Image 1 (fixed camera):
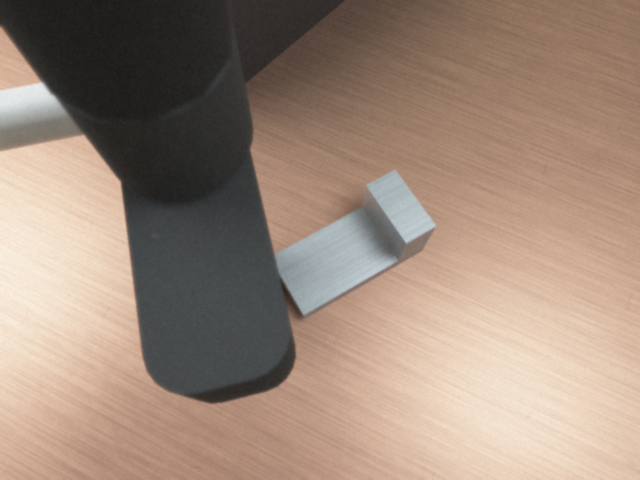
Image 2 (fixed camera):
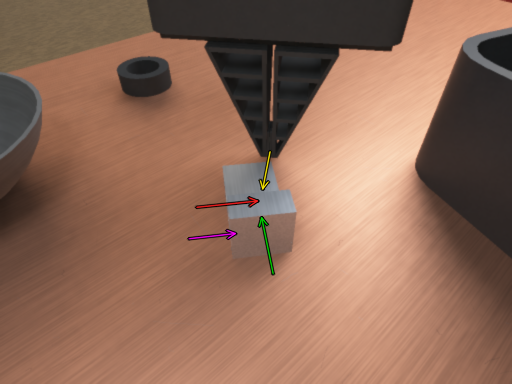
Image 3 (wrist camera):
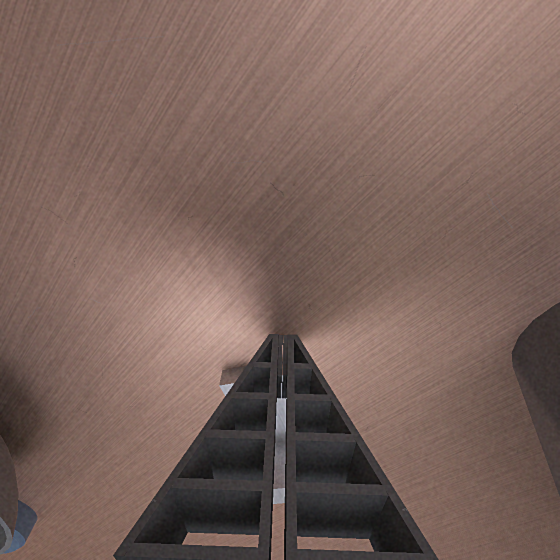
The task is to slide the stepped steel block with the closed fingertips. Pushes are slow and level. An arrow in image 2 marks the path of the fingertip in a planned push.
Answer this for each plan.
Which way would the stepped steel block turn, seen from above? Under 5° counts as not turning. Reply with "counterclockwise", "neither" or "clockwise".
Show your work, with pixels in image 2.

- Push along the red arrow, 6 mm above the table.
Center of mass: (256, 210)
Path: (196, 207) to (257, 201)
Looking along the push, its line passes 13 mm left of the center of mass.
Pushing on the left turns it clockwise.
Answer: clockwise
